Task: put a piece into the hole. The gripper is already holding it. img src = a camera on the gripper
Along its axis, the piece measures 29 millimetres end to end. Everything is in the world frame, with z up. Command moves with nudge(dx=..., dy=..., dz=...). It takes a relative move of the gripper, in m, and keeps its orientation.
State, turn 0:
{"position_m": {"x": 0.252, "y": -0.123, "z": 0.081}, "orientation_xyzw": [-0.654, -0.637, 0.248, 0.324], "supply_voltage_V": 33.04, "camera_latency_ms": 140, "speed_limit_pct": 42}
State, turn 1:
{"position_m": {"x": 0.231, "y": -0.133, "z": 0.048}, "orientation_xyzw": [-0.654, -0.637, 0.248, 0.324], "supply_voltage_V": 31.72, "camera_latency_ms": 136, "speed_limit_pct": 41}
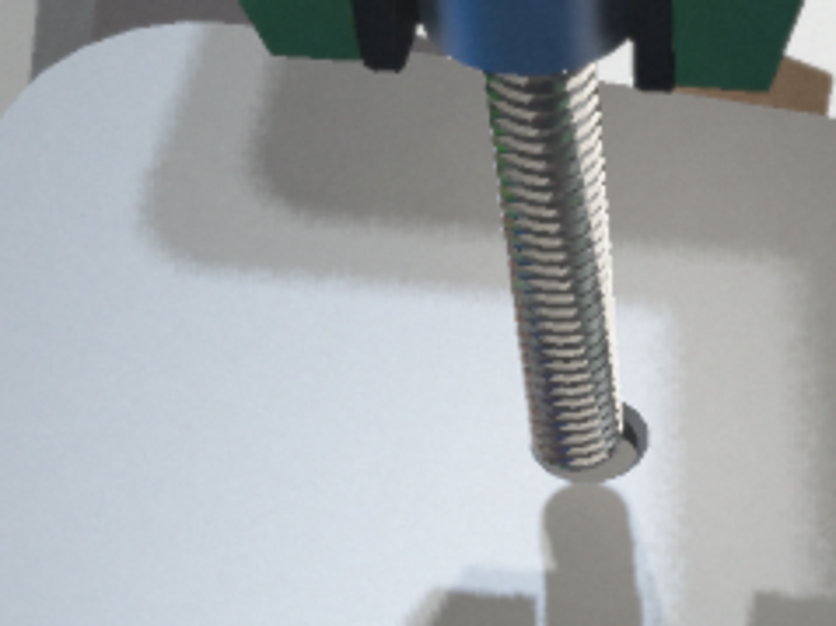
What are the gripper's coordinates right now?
{"x": 0.231, "y": -0.133, "z": 0.048}
